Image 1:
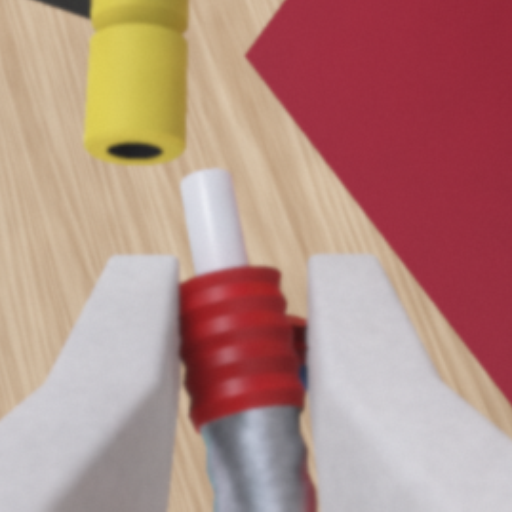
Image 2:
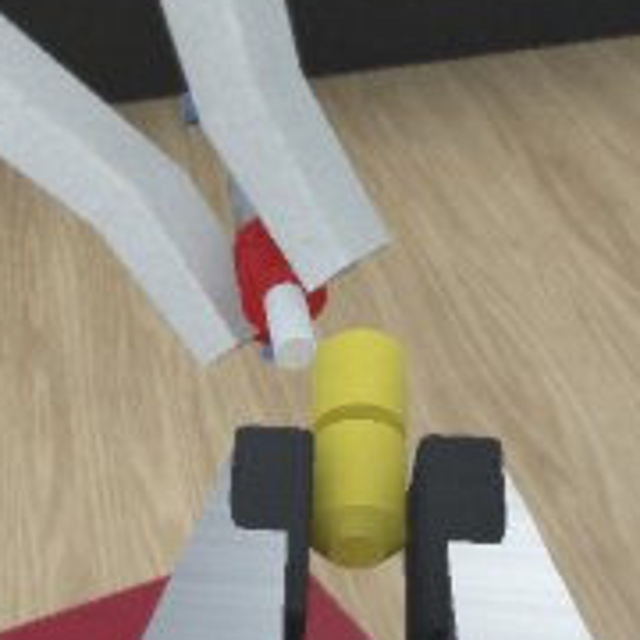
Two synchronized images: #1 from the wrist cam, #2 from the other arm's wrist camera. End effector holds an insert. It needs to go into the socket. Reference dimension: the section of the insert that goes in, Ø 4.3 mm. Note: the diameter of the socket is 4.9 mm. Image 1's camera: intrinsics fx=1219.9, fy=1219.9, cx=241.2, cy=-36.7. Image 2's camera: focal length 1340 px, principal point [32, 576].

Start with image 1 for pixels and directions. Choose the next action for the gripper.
Tilt the insert's rear end 10° left and 4° away from the camera, pivoting on its tip. Move the insert 6.1 mm left and 3.0 mm away from the camera. Then slide it straight in.
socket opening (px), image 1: [134, 151]
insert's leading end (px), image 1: [205, 178]
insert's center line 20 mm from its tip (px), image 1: [251, 428]
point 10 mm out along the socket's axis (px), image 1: [130, 267]
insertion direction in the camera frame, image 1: [0.00, -0.89, 0.46]
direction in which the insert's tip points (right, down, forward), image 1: [-0.19, -0.84, 0.50]
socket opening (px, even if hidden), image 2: [359, 359]
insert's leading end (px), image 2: [296, 353]
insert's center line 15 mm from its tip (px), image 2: [277, 266]
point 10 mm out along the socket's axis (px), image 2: [360, 289]
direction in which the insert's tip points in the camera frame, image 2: [0.01, 0.75, -0.66]
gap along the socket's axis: 3.3 mm
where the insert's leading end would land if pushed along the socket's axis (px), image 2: [294, 376]
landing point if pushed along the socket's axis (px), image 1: [206, 141]
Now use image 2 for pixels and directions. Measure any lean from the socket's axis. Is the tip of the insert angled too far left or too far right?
Too far right
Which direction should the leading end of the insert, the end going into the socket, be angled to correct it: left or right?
left
